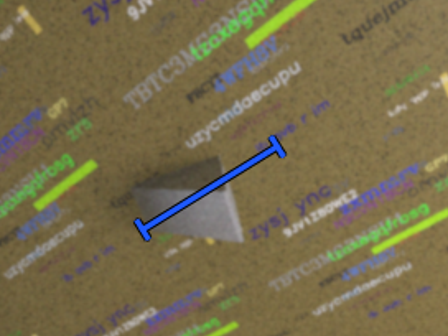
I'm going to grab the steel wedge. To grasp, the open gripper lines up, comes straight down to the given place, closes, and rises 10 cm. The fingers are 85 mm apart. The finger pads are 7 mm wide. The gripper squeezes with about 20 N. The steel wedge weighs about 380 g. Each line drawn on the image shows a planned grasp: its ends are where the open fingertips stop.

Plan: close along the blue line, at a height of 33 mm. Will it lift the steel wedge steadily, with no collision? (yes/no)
no
